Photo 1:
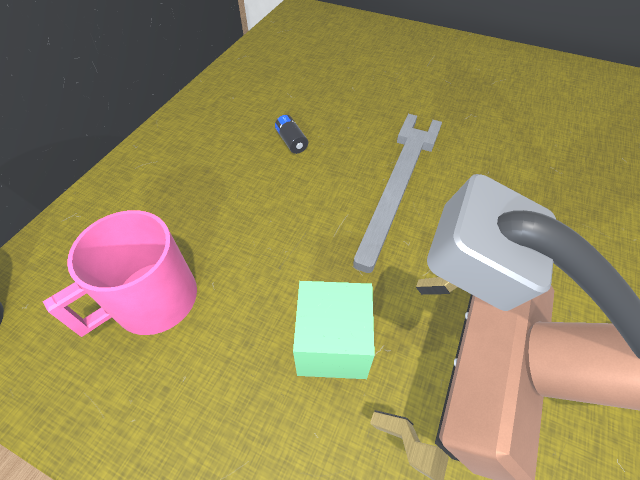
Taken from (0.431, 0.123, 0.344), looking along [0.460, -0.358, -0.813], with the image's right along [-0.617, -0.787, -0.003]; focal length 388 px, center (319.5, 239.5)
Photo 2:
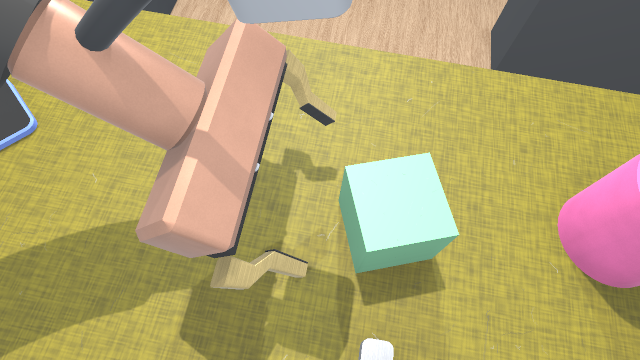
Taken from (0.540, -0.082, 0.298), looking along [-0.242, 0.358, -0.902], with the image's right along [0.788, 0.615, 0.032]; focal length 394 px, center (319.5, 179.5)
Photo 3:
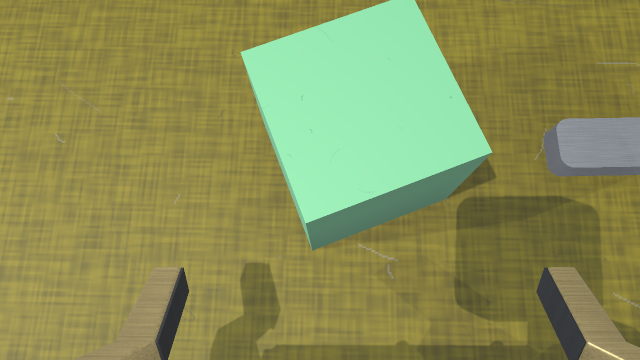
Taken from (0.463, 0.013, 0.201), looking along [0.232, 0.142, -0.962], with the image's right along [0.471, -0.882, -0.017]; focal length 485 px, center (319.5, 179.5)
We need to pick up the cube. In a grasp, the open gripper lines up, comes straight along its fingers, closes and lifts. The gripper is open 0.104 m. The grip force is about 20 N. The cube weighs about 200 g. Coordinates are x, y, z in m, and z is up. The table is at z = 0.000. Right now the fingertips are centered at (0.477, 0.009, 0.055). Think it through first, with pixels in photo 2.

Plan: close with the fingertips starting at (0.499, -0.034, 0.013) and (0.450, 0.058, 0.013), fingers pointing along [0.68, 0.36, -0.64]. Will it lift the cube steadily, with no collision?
Open fingertips: (303, 270) and (327, 147)
Their height above the table: 0.013 m
Way in: clear.
Between the pads: nothing. They close 0.018 m short of it.
Answer: No.
